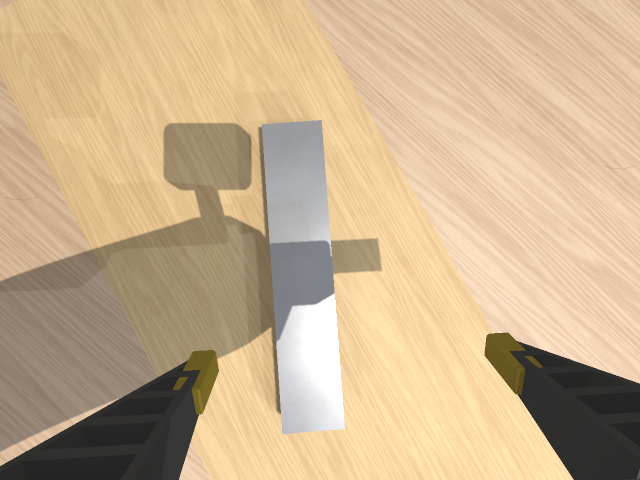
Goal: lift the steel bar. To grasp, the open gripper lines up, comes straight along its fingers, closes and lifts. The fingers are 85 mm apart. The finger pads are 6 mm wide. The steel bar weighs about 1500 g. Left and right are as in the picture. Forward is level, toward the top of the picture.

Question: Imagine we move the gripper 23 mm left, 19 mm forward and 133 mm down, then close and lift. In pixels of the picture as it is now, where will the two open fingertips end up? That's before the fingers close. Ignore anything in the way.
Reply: [239, 276] and [359, 269]

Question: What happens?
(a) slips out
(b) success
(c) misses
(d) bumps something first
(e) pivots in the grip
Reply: b
